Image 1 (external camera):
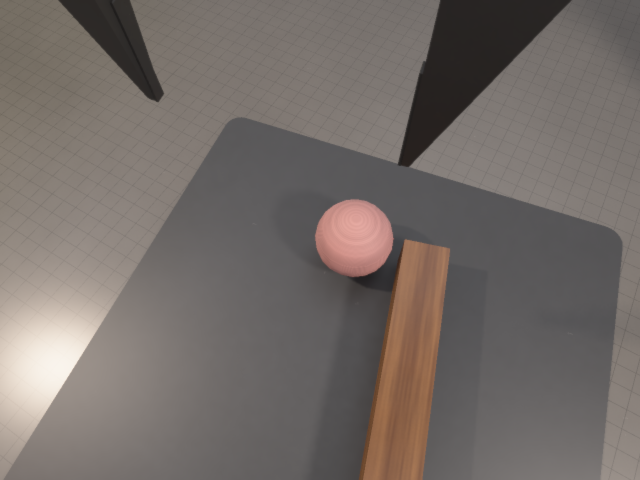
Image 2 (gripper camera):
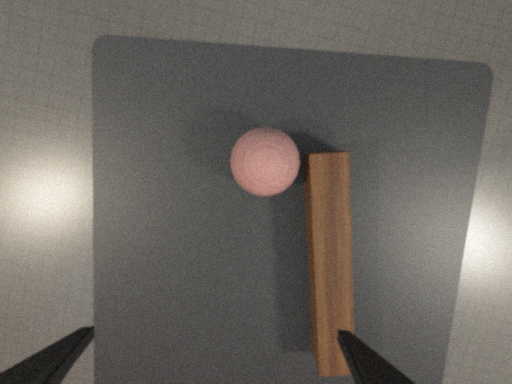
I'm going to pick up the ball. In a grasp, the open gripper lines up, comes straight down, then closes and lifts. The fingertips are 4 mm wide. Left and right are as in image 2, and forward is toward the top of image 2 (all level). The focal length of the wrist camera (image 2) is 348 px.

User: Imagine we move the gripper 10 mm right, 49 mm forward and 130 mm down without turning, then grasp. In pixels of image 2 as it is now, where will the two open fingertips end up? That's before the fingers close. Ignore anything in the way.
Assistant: [190, 157] and [308, 159]

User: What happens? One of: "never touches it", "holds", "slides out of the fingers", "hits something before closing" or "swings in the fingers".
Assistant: slides out of the fingers

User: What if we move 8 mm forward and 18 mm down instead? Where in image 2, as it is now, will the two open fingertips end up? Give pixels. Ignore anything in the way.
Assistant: [114, 285] and [326, 288]

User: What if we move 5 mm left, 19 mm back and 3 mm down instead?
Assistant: [87, 377] and [317, 379]
